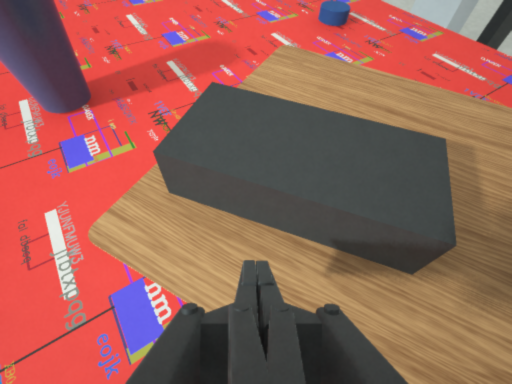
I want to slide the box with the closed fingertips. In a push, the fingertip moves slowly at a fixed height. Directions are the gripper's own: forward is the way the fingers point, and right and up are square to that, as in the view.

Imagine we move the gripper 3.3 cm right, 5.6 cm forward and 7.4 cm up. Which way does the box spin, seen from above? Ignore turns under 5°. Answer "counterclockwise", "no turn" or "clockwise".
no turn

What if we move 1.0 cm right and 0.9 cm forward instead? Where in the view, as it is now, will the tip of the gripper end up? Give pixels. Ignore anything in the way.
(273, 276)

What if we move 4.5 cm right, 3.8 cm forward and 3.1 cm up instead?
(323, 215)
